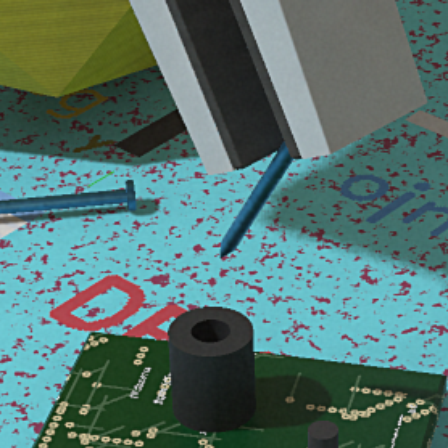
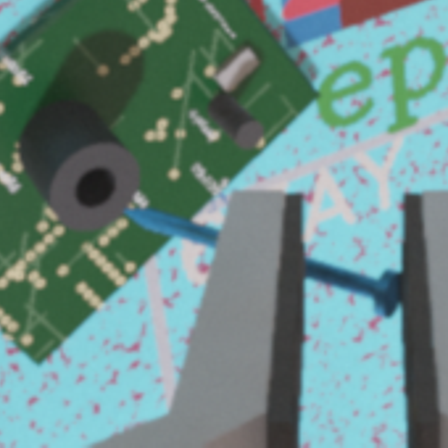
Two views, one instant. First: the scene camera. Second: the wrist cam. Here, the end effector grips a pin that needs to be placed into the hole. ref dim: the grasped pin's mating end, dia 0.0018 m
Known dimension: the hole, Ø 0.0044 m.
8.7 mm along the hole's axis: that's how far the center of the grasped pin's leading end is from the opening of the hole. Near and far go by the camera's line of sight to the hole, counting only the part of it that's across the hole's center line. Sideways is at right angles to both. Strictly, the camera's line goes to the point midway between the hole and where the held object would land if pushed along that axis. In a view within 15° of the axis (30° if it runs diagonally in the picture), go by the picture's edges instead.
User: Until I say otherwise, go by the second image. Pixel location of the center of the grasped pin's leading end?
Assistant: [124, 210]
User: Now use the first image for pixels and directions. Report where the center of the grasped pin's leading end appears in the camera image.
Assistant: [220, 257]
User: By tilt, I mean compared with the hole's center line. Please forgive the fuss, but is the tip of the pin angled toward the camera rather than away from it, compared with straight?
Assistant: No
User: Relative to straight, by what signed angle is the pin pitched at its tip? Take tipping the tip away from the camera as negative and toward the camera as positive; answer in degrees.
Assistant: -24°
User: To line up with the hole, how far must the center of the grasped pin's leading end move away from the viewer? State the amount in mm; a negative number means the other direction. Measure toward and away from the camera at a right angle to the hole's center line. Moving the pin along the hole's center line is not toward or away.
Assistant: -2
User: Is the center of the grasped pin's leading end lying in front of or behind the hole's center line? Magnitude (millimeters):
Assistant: 2 mm behind
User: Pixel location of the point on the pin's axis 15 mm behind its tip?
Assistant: [268, 183]
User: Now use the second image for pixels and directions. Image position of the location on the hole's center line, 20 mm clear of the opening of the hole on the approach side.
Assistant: [175, 291]
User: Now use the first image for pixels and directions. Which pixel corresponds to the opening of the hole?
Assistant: [210, 331]
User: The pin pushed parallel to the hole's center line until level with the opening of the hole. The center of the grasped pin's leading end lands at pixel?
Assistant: [223, 322]
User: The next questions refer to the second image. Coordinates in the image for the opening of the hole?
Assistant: [95, 187]
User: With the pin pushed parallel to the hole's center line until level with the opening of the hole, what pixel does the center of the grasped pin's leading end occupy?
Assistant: [92, 169]
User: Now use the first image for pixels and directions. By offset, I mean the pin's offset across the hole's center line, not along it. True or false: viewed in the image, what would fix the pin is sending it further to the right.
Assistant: False
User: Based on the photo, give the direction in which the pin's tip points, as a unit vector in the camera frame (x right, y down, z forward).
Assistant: [-0.37, 0.43, 0.82]
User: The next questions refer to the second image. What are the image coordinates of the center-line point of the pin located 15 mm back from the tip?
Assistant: [259, 252]
